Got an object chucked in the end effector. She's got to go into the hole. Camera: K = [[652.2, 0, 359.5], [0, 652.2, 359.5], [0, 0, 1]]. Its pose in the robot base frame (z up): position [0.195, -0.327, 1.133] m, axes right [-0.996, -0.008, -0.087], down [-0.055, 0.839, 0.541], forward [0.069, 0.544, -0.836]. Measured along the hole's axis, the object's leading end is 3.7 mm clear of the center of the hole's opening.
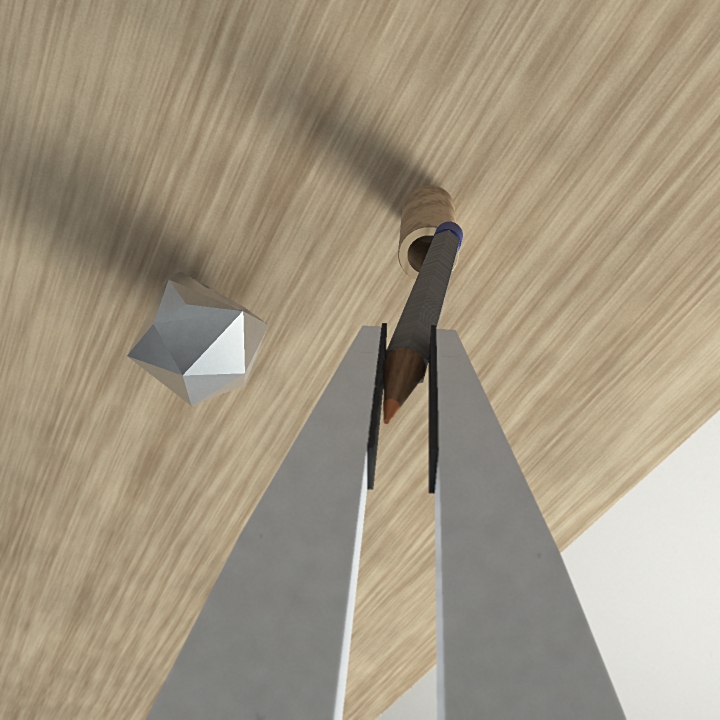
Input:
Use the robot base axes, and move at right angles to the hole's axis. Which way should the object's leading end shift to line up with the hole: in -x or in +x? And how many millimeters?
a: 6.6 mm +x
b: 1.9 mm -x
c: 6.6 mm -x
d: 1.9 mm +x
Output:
a
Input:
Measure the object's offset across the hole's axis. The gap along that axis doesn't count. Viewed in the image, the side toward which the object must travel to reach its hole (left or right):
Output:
Left
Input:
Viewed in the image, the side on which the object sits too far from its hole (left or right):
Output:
Right
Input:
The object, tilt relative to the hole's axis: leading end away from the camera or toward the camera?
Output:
Away
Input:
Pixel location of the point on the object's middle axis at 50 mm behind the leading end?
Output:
[435, 276]
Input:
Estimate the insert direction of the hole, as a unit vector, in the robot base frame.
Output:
[0.00, 0.00, -1.00]
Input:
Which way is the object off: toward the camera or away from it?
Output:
Toward the camera, 9.0 mm.
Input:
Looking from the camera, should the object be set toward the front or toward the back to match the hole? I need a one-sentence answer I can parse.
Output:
It should be set toward the back.
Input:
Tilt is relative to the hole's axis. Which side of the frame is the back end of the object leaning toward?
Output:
Left
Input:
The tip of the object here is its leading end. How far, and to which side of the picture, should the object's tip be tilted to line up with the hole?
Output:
6° to the left
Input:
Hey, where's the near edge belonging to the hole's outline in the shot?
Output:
[427, 235]
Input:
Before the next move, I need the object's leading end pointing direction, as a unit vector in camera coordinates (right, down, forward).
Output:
[0.20, -0.41, 0.89]
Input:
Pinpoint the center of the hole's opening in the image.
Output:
[428, 255]
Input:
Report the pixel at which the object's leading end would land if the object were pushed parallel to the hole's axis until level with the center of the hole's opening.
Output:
[448, 230]
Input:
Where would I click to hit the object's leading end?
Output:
[449, 234]
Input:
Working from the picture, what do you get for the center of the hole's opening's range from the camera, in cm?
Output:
24.3 cm
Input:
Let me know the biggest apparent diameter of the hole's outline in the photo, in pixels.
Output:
42 px
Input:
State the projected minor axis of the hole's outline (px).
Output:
39 px
